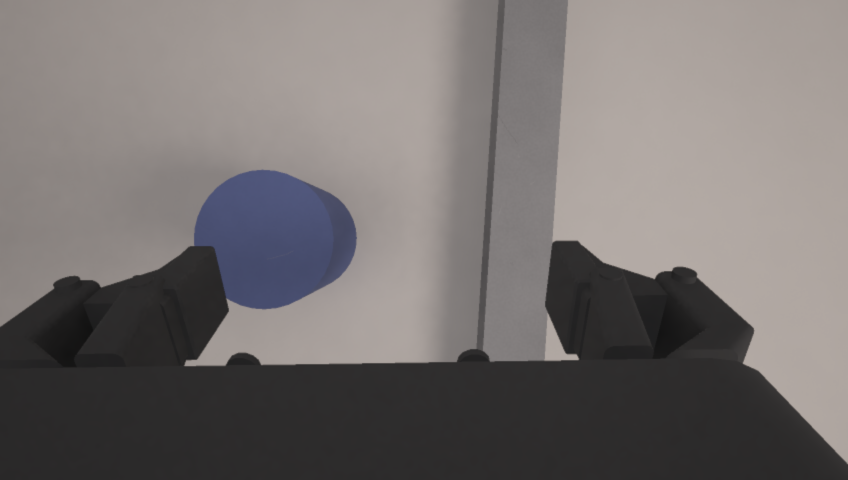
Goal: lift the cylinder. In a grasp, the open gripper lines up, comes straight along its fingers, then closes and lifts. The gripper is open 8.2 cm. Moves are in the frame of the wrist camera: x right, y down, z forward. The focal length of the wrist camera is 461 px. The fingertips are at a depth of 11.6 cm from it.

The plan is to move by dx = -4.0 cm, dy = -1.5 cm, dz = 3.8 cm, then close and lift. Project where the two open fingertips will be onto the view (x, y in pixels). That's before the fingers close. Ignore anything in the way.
(152, 226) and (396, 222)

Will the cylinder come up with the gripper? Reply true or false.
true
